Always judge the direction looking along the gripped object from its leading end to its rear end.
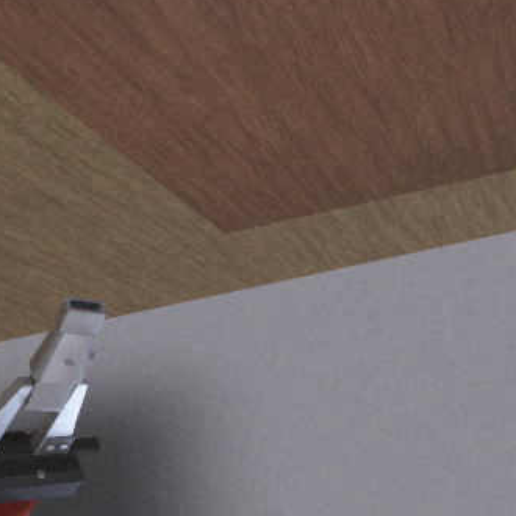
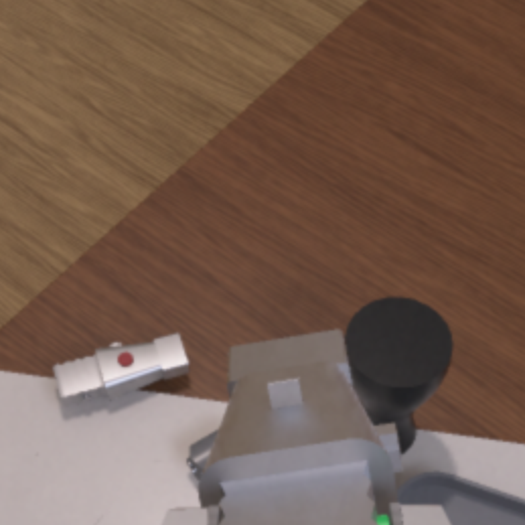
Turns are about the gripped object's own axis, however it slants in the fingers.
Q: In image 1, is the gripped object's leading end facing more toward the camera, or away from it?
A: Toward
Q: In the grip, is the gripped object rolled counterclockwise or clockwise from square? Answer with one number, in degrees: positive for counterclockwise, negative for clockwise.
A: -9
